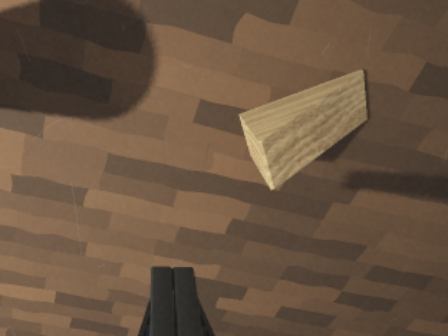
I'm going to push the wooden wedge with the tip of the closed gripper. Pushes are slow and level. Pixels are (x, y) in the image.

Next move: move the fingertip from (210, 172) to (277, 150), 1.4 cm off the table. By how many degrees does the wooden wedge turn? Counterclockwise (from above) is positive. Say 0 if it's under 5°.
25
